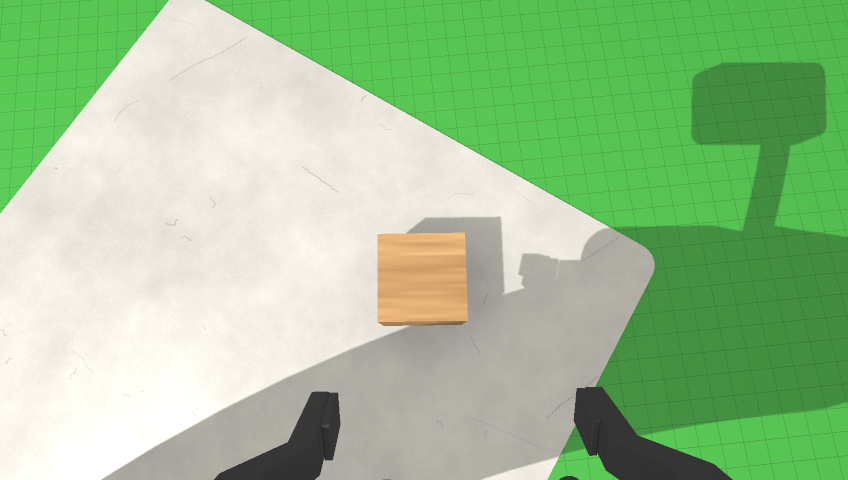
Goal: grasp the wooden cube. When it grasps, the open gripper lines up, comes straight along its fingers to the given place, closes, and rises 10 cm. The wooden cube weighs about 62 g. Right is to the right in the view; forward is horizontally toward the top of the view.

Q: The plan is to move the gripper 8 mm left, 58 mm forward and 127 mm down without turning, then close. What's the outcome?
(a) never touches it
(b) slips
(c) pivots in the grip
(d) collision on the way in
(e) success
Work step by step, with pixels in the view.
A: Open fingertips: (364, 273) and (488, 271)
Their height above the table: 33 mm
Way in: clear.
The fingers overlap it by 19 mm from their tips.
Width at the pads: 46 mm
Once gripped, the pads press on it head-on.
Weight: about 62 g
Center of mass: (422, 282)
The pads can hold that.
Answer: e
